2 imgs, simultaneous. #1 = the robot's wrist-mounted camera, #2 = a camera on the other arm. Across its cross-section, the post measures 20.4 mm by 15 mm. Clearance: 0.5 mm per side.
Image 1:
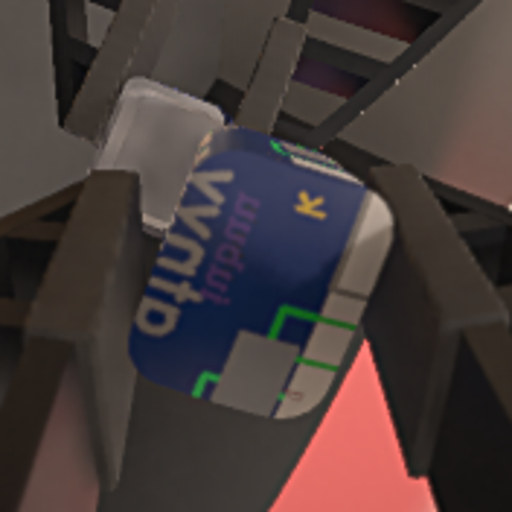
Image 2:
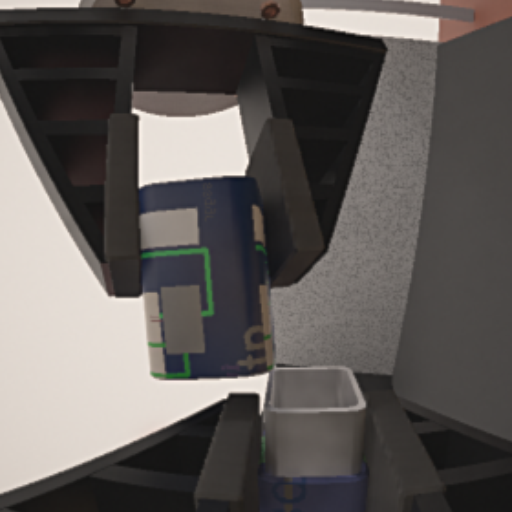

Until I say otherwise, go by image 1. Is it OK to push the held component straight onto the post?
Not yet. Tilt the held component's back end 2° to the left and 9° toward the top of the picture, pivoting on its leading end. Shift the held component 13 mm to the left and 9 mm toward the top of the picture. Then slide it straight on.
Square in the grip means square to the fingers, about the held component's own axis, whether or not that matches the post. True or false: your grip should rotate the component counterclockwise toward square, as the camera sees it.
True
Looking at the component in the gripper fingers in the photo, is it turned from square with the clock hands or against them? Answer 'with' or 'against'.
with
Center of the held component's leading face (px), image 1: (247, 223)
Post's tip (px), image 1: (151, 157)
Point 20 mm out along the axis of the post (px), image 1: (125, 151)
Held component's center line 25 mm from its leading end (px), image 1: (257, 278)
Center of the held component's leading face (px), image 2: (219, 364)
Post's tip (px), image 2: (312, 386)
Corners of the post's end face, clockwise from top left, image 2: (269, 367), (349, 366), (368, 409), (262, 411)
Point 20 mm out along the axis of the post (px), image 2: (313, 267)
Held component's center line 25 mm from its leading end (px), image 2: (207, 223)
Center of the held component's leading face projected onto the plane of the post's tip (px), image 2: (220, 377)
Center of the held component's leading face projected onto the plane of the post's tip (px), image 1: (247, 222)
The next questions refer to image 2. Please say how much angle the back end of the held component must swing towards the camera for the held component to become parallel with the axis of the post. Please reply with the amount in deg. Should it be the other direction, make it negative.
8
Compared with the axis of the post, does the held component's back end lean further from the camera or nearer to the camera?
Further
